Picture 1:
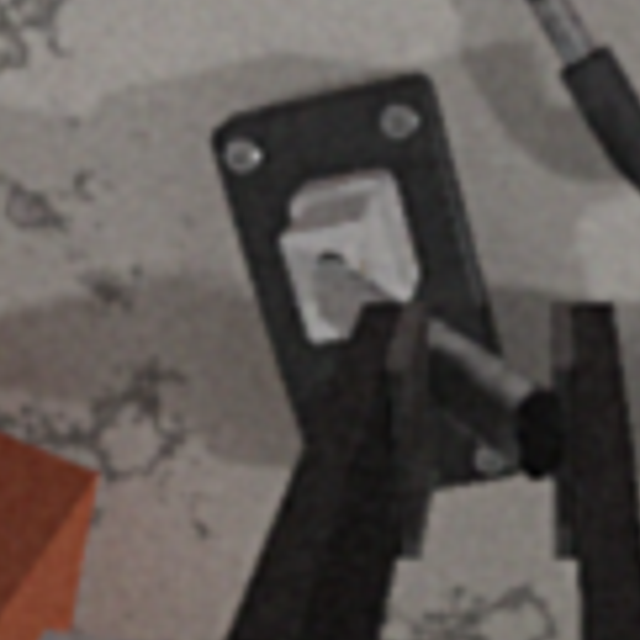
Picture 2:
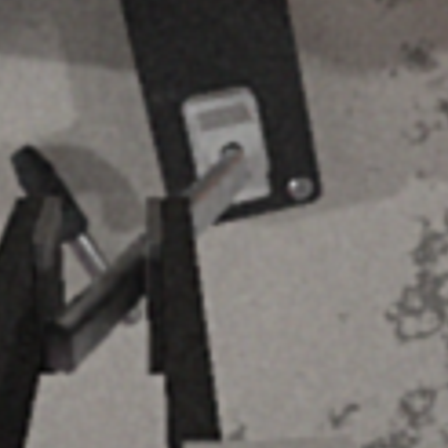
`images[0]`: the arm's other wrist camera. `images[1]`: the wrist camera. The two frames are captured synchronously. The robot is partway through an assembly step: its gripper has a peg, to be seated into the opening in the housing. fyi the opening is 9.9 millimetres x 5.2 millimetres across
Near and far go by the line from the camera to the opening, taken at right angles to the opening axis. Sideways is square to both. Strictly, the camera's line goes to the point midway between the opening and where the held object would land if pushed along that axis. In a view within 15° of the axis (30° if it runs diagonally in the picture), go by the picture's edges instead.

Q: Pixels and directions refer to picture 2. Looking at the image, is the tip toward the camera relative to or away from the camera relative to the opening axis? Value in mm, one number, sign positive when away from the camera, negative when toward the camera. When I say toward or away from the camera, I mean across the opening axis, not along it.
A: 0

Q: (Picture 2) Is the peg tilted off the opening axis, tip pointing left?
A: No
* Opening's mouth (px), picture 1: [334, 283]
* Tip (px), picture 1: [331, 290]
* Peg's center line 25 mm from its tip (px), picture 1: [391, 333]
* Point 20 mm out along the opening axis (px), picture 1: [308, 335]
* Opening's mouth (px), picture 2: [234, 164]
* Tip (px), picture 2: [235, 169]
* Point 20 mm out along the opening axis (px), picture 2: [245, 199]
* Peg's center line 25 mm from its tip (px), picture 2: [183, 224]
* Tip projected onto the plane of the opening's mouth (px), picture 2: [234, 164]
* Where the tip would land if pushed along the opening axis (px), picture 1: [335, 283]

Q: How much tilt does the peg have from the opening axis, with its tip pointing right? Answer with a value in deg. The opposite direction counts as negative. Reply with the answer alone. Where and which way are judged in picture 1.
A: -21

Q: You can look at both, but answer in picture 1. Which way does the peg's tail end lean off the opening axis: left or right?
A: Right
